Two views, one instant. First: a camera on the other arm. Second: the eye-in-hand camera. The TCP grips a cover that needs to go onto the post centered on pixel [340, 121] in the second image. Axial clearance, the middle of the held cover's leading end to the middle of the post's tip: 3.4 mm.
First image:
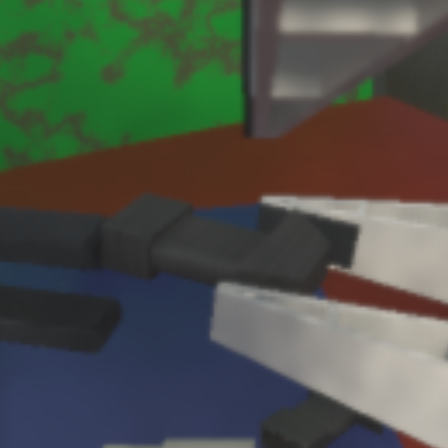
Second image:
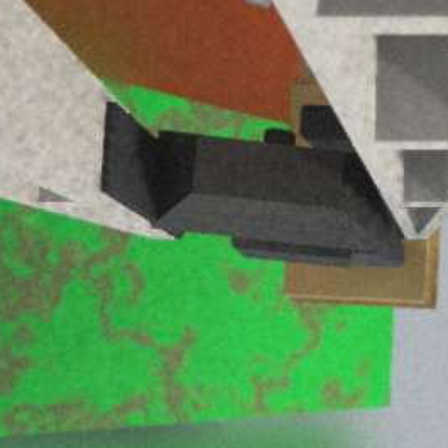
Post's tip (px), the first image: [112, 326]
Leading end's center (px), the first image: [123, 229]
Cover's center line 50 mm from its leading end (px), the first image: [283, 270]
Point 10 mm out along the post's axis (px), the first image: [143, 330]
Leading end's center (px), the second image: [300, 235]
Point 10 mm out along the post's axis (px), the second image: [331, 110]
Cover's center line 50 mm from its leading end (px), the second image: [276, 185]
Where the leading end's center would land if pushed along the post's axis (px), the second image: [303, 236]
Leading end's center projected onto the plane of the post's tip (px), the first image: [112, 228]
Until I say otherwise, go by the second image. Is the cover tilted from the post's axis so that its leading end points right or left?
Left
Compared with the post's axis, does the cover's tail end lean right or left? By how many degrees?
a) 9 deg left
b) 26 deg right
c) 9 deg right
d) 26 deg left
c
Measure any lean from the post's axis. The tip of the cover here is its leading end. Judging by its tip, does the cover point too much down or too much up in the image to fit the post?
down
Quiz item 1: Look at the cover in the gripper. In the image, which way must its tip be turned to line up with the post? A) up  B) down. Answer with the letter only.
A
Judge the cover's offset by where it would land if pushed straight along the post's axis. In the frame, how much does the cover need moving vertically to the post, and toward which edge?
28.7 mm, toward the top edge
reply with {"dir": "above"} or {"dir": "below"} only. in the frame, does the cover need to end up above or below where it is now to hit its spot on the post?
{"dir": "above"}
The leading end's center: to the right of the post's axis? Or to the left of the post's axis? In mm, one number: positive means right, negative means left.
-9.4
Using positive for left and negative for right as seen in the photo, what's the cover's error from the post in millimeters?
+9.4 mm
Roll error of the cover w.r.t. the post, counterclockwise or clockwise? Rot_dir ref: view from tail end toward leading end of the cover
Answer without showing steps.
Clockwise
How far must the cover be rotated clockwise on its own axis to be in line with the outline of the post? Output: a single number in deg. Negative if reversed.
-2
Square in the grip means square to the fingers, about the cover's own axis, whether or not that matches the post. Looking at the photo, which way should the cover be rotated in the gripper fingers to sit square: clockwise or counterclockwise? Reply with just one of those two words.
counterclockwise
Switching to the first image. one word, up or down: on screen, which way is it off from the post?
up
